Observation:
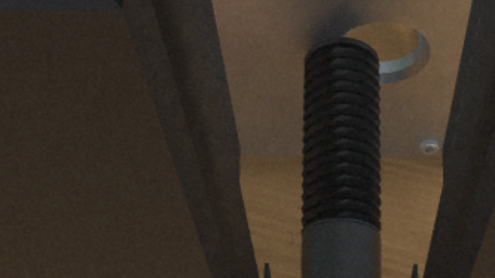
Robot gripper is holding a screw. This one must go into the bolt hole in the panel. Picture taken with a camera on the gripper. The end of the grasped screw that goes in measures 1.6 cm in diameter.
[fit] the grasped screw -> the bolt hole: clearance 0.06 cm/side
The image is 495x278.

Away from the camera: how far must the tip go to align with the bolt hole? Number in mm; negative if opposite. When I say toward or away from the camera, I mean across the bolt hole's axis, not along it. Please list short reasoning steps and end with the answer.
Tip at [341, 59], bolt hole at [381, 54]
Gap along the axis ≈ 1.6 mm
Pushed straight in, it lands at [341, 53]
Its miss has a component of 1.6 px toward the camera
Scale that way ≈ 3.06 px/mm
Offset = 1.6 / 3.06 = 0.5 mm
So: +0.5

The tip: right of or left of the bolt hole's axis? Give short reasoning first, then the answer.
Tip at [341, 59], bolt hole at [381, 54]
Gap along the axis ≈ 1.6 mm
Pushed straight in, it lands at [341, 53]
Its miss has a component of 40.1 px left
Scale that way ≈ 4.83 px/mm
Offset = 40.1 / 4.83 = 8.3 mm
So: Left

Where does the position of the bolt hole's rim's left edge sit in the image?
[340, 54]

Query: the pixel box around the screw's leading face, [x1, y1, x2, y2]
[306, 37, 376, 80]

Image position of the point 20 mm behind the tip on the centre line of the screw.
[341, 146]

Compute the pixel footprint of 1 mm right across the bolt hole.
4.8

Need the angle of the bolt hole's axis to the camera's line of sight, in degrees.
54°

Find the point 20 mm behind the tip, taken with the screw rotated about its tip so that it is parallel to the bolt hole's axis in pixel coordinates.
[341, 146]

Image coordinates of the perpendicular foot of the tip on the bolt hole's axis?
[381, 61]
